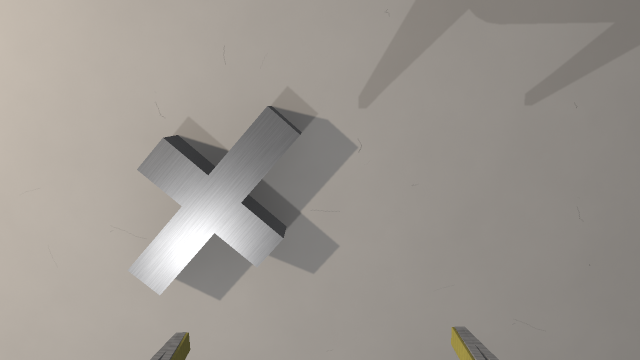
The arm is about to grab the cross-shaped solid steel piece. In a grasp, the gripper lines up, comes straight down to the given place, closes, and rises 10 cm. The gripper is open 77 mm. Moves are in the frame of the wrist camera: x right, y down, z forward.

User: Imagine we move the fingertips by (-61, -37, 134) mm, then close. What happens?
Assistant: It's held firmly, and lifts cleanly.
